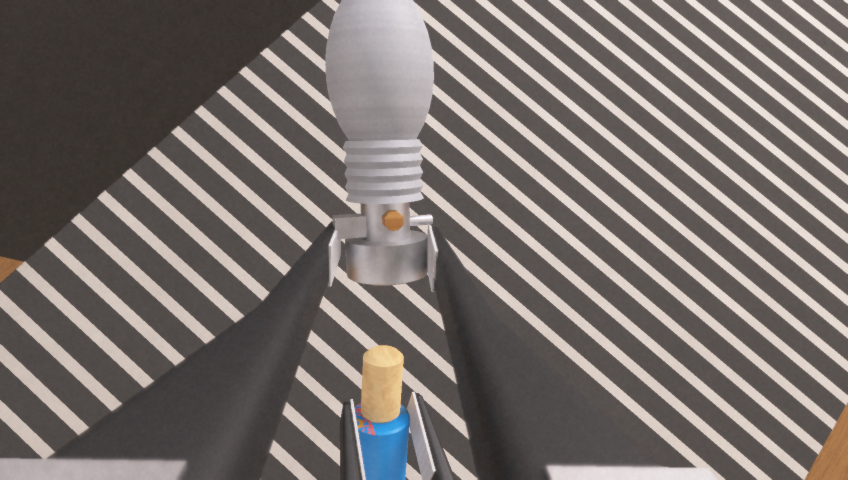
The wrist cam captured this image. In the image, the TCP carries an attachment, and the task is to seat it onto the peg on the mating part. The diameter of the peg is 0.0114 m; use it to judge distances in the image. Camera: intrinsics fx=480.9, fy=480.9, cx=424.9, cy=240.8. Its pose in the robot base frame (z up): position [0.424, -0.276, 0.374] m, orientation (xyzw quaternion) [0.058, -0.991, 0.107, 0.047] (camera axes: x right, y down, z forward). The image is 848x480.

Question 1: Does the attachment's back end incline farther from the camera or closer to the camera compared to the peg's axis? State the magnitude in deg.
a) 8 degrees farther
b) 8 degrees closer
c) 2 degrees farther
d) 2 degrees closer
c
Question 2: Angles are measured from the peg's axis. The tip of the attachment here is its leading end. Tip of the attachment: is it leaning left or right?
Right.
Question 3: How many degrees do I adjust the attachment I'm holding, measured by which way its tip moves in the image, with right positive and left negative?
-5°
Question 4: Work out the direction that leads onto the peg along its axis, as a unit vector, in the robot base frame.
[-0.07, 0.89, -0.45]
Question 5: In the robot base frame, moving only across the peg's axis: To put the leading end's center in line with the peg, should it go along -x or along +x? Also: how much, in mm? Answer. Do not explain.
0 mm
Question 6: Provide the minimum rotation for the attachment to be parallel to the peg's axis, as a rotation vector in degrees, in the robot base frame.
[-2, -2, -5]
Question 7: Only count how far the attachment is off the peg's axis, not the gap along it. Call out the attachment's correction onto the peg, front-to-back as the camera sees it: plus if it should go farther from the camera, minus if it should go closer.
-6 mm
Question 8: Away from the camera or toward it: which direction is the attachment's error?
Away from the camera.
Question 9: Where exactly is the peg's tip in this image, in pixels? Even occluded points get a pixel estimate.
[383, 352]
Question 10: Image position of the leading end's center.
[387, 273]
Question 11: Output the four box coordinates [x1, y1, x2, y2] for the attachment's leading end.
[346, 263, 427, 285]
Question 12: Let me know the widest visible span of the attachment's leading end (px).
81
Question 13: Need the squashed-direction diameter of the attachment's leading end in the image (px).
22
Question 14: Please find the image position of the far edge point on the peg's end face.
[384, 345]
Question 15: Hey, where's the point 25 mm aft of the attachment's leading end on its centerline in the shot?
[384, 184]
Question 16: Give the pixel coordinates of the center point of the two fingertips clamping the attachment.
[384, 240]
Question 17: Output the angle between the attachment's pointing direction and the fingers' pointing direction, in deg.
95
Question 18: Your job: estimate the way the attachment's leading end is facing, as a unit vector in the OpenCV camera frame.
[0.02, 0.98, 0.21]
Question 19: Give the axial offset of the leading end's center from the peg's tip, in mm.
21
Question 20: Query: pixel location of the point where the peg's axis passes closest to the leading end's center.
[387, 280]
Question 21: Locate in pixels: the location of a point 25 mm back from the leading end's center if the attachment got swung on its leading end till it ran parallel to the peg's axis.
[392, 185]
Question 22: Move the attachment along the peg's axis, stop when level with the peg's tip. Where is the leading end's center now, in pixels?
[383, 342]
